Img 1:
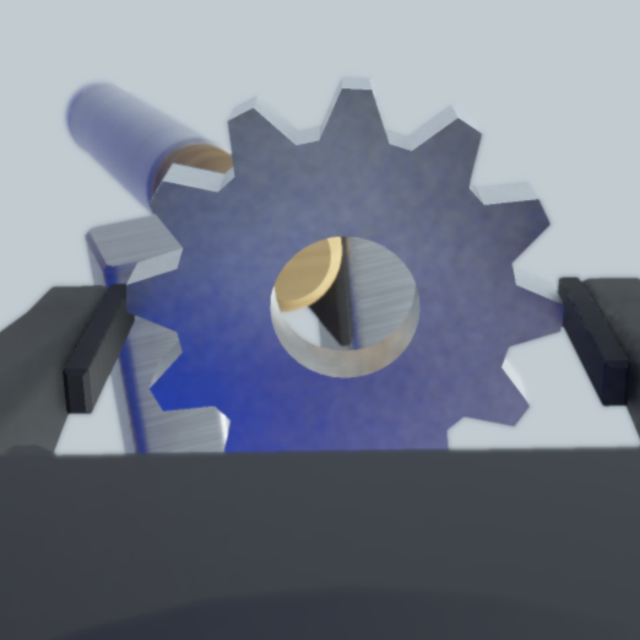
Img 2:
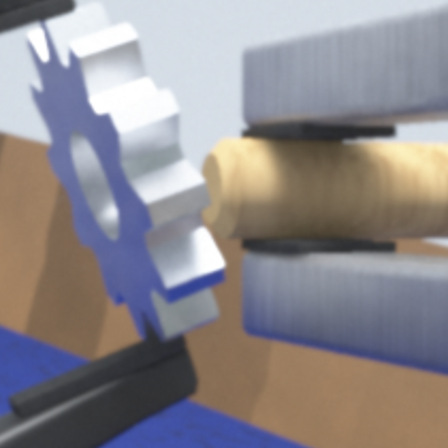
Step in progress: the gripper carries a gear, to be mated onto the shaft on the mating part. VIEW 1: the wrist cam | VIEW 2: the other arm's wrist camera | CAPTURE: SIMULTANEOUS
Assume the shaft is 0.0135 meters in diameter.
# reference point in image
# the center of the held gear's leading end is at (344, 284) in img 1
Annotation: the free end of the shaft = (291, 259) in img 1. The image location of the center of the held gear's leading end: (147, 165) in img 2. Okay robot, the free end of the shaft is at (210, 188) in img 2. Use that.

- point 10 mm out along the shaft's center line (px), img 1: (321, 282)
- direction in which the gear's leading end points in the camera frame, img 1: [0.00, -0.34, 0.94]
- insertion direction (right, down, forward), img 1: [-0.35, -0.28, 0.89]
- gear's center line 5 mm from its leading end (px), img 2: (112, 178)
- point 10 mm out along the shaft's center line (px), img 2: (137, 187)
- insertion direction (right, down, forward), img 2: [0.93, 0.01, 0.37]
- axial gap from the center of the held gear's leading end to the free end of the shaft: 9 mm
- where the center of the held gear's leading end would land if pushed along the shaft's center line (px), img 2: (213, 167)
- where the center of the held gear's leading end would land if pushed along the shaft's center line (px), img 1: (316, 264)

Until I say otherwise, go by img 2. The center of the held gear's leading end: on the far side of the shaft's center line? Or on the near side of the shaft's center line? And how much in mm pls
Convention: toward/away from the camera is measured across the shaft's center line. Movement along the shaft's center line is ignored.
near side, 1 mm

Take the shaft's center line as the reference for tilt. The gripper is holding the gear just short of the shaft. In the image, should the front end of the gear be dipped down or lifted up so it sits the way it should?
down

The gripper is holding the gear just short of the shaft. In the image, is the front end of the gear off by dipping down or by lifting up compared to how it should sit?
up

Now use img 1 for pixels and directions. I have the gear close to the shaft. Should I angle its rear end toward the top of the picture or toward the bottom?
Top

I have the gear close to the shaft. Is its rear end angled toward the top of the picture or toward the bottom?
Bottom
